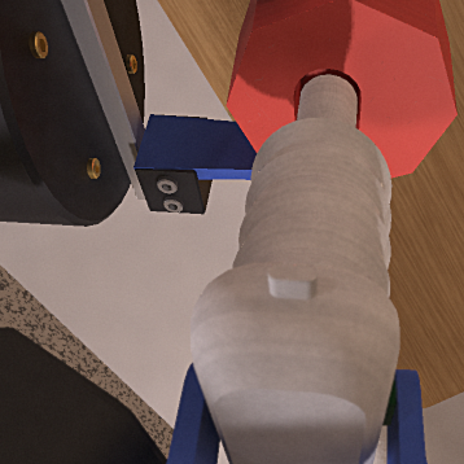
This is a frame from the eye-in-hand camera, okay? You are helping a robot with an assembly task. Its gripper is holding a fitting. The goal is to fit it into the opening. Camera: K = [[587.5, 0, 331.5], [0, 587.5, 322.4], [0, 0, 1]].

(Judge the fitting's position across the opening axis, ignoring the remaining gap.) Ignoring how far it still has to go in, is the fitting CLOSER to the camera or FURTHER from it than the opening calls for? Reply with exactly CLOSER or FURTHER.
CLOSER
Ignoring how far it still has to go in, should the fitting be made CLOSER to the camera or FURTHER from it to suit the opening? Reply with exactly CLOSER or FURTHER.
FURTHER
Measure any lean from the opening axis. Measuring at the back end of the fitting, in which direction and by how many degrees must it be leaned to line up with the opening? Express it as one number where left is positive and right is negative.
-2°
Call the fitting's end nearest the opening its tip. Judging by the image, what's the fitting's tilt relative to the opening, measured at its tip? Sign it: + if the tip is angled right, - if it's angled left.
2°
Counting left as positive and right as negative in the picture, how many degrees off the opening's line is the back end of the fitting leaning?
2°
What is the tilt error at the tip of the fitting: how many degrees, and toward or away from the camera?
2° away from the camera
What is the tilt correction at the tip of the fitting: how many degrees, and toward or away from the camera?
2° toward the camera
